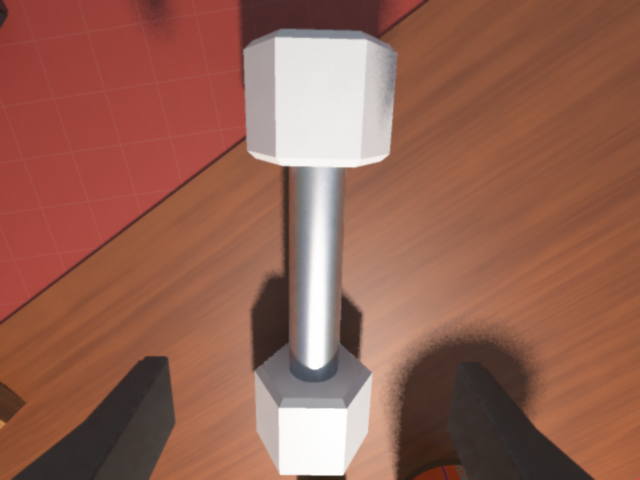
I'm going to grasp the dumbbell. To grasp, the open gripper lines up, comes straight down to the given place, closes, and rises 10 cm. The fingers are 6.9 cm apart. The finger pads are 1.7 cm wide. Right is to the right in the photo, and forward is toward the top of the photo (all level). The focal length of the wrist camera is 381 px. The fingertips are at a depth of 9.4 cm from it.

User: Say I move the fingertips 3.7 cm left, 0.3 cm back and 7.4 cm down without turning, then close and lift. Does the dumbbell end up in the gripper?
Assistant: No

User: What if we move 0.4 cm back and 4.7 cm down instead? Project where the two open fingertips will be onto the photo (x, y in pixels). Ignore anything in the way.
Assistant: [220, 311] and [408, 315]

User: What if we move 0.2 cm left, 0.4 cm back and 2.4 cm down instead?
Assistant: [194, 347] and [416, 351]

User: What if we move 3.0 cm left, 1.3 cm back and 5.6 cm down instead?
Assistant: [151, 321] and [325, 324]

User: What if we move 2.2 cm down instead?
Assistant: [199, 341] and [427, 345]

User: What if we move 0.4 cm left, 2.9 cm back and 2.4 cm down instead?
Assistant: [195, 414] and [405, 418]

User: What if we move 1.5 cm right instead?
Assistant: [235, 390] and [513, 395]

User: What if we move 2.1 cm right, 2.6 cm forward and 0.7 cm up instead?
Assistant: [246, 310] and [575, 316]
